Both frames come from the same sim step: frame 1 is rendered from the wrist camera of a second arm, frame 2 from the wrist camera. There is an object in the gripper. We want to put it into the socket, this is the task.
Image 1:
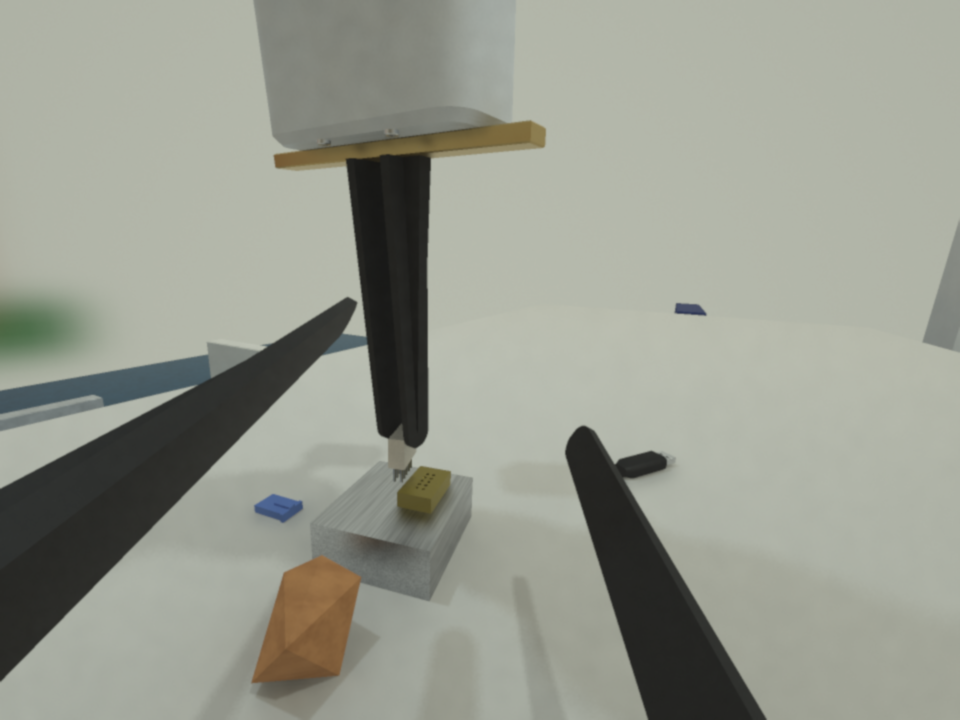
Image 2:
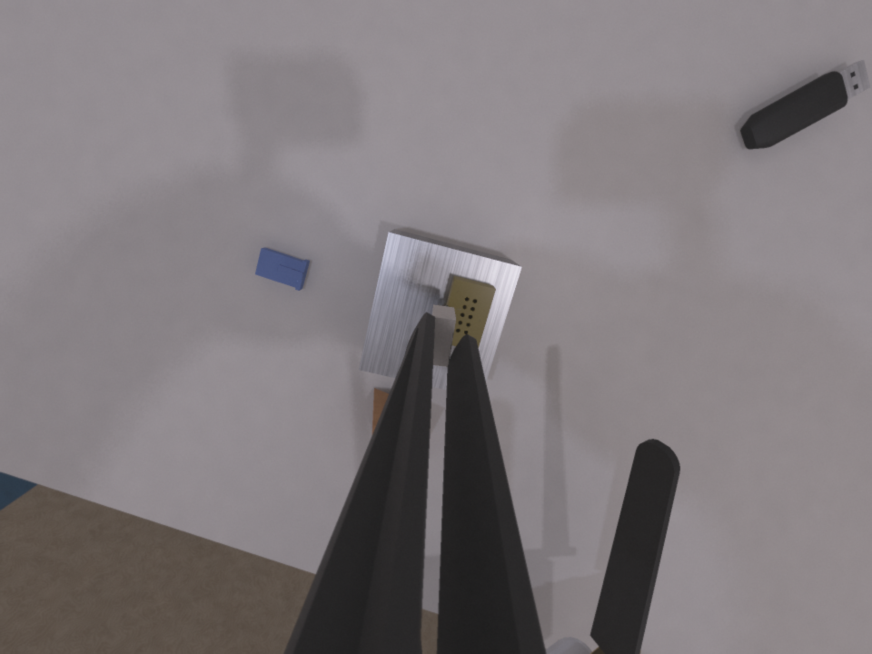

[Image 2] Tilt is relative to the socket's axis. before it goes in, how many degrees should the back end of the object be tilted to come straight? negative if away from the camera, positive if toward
+2°

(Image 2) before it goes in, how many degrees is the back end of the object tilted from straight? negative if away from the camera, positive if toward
-2°

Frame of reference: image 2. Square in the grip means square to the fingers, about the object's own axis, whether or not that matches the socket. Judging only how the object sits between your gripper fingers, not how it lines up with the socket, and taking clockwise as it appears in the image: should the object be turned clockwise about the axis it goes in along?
Yes

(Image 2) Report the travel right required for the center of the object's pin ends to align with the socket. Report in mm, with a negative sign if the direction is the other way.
11.1

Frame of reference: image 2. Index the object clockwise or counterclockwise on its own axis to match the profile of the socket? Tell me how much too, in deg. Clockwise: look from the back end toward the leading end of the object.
6 deg clockwise

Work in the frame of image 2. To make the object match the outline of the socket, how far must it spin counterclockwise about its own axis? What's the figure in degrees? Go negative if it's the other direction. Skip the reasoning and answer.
-6

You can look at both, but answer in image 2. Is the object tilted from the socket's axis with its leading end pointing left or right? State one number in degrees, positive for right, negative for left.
0
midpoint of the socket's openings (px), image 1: (425, 481)
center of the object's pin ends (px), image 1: (403, 473)
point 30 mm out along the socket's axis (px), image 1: (425, 425)
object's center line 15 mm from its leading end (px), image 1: (402, 446)
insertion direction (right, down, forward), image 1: [-0.03, 0.97, 0.24]
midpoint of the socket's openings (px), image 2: (466, 316)
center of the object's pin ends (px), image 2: (440, 322)
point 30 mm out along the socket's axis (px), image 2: (472, 338)
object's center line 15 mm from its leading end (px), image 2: (440, 334)
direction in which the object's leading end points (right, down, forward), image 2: [-0.03, -0.30, 0.95]
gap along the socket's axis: 4.3 mm
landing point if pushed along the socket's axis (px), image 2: (440, 319)
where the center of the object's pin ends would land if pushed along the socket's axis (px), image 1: (403, 481)
